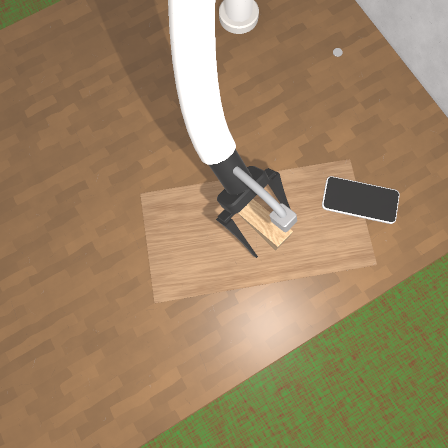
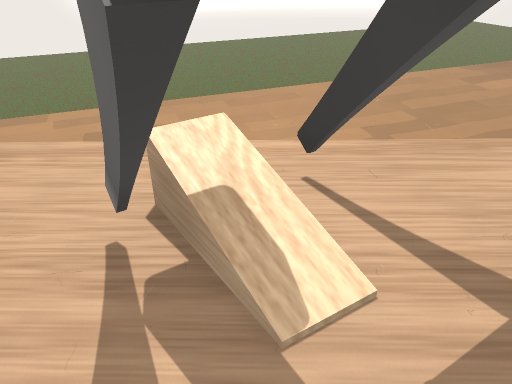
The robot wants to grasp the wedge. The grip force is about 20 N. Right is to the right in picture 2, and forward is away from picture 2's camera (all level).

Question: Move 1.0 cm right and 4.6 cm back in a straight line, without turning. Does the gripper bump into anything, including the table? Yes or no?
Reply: No
